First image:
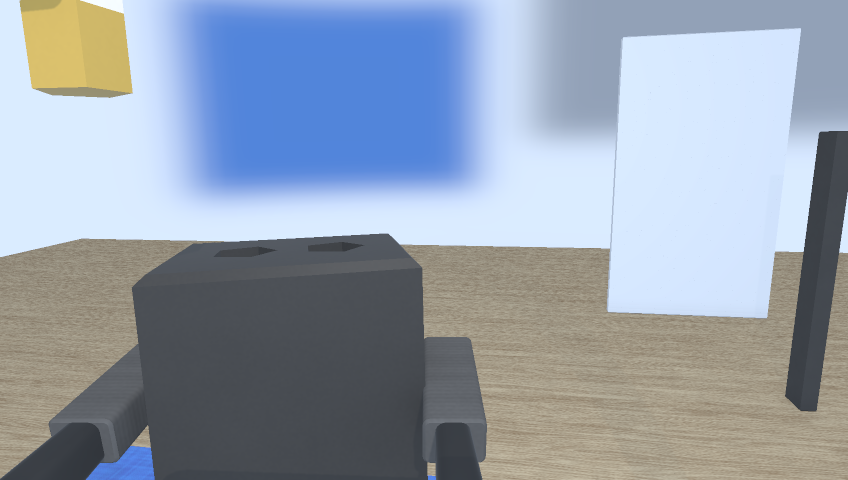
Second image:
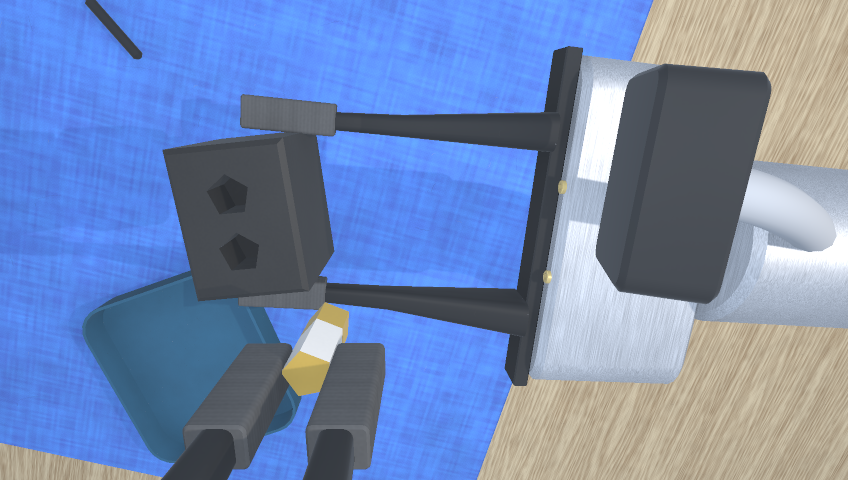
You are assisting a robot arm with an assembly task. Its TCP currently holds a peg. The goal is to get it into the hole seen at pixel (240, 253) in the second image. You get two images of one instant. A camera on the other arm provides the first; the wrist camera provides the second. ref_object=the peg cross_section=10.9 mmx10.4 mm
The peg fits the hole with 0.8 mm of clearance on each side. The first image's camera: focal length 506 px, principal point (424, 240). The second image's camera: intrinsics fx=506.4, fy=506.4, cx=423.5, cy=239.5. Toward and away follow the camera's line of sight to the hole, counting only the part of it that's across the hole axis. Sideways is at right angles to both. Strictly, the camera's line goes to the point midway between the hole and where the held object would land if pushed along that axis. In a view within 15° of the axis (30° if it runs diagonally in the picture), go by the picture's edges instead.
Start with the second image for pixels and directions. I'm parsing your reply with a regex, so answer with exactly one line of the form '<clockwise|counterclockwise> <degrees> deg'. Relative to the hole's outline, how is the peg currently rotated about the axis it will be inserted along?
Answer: counterclockwise 7.0 deg
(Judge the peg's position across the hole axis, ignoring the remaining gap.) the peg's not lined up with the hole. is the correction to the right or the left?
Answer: to the left
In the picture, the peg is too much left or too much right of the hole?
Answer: Too much right
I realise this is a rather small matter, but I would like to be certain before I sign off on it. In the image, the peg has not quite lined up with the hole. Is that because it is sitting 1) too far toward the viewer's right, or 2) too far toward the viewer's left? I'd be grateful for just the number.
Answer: 1
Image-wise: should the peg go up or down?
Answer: Up
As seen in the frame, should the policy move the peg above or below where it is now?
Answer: Above
